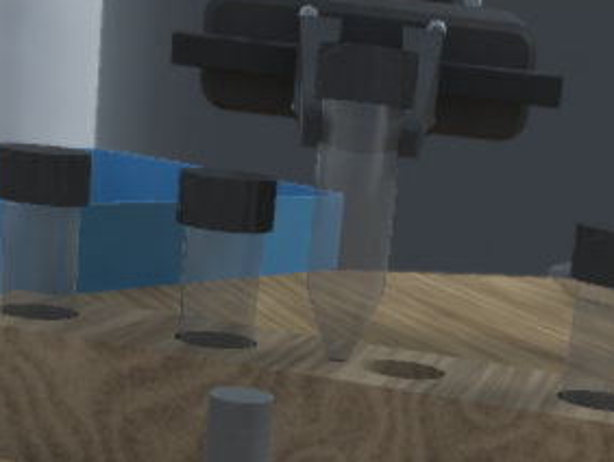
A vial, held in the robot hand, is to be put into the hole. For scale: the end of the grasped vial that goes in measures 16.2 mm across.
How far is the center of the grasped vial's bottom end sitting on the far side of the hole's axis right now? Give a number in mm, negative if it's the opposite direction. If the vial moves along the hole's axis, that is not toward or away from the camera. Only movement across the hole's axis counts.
0.2
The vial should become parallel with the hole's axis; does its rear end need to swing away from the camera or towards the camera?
Towards
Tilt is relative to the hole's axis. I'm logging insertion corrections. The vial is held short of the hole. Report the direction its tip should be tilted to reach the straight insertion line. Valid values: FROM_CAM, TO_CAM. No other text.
FROM_CAM
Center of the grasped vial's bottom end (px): [337, 360]
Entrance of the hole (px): [403, 369]
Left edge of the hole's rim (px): [361, 364]
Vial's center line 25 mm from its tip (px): [350, 239]
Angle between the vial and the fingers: 81°
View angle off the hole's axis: 78°
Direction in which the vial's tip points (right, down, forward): [-0.11, 0.96, 0.27]
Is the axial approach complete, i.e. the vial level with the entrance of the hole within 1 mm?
Yes
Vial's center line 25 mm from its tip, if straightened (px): [350, 239]
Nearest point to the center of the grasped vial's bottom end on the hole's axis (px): [403, 368]
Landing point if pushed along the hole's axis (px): [337, 361]
